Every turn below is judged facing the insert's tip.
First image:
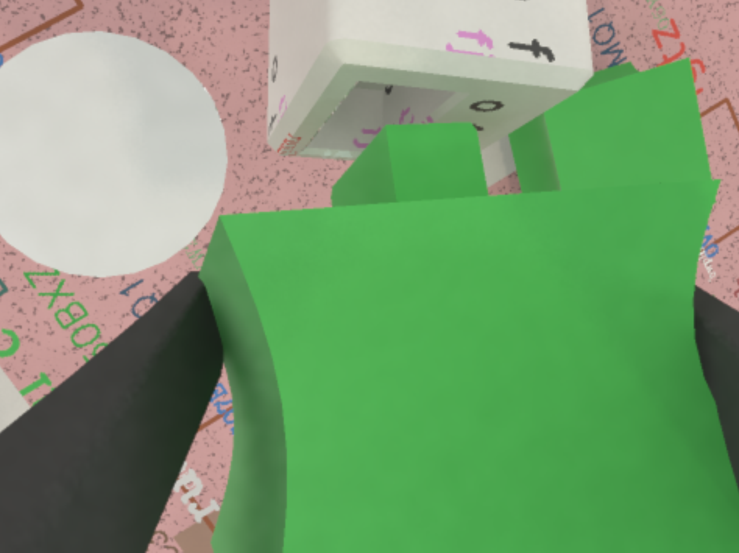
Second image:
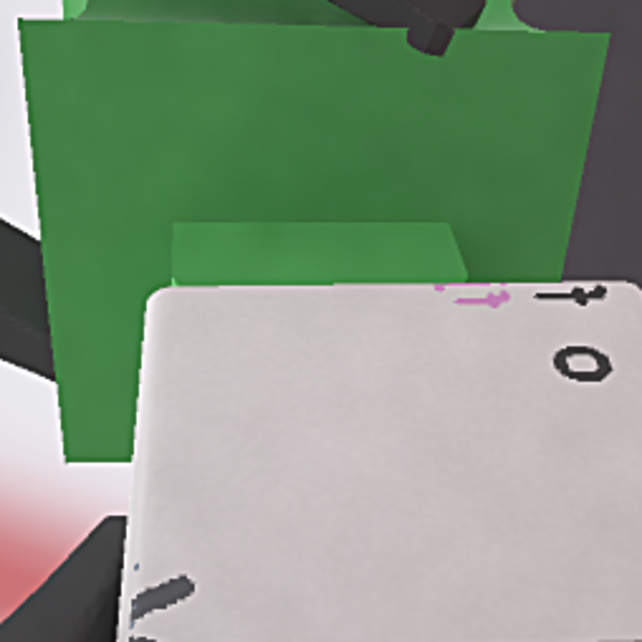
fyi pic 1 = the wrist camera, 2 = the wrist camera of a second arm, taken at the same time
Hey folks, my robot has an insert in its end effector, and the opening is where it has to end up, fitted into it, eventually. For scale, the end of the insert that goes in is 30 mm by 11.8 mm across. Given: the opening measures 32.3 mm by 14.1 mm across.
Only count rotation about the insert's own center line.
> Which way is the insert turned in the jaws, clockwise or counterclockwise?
counterclockwise
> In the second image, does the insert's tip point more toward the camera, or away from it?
toward
